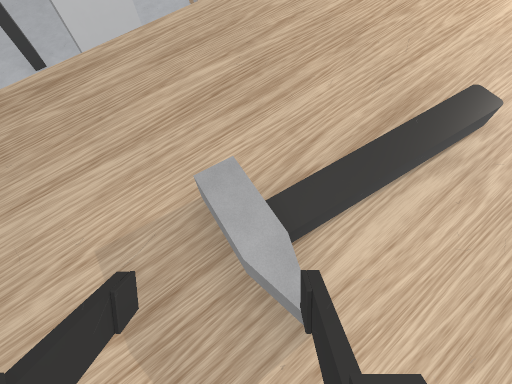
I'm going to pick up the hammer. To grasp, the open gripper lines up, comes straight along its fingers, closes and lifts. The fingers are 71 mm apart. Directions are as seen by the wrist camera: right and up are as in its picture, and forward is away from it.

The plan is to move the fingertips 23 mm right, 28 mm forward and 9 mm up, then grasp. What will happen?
It's held firmly, and lifts cleanly.

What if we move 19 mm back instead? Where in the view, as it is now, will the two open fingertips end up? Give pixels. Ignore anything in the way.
(117, 306) and (307, 305)

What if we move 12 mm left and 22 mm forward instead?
(130, 275) and (269, 274)

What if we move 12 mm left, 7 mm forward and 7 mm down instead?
(117, 299) and (271, 299)

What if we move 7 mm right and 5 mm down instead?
(153, 300) and (316, 299)

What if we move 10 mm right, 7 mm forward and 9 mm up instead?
(164, 265) and (319, 264)

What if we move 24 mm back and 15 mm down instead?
(111, 353) and (310, 353)
